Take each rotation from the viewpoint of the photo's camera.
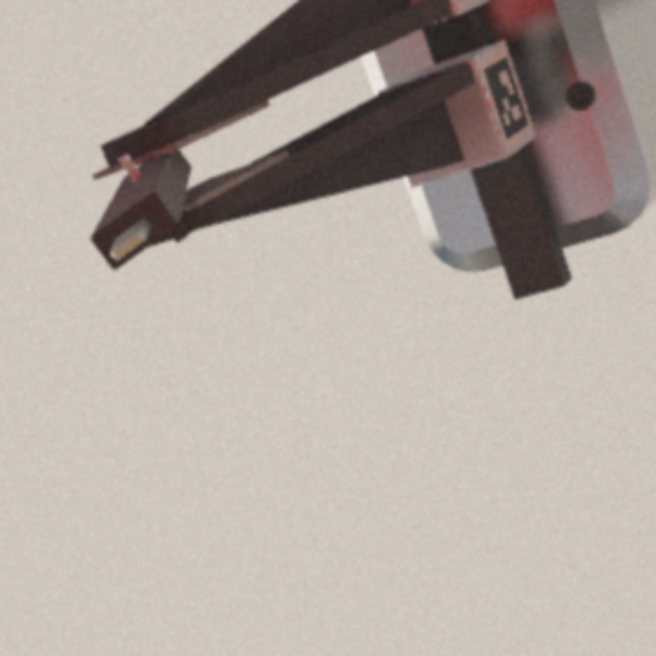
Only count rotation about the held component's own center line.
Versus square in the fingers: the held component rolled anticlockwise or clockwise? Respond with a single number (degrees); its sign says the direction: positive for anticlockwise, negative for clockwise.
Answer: 14
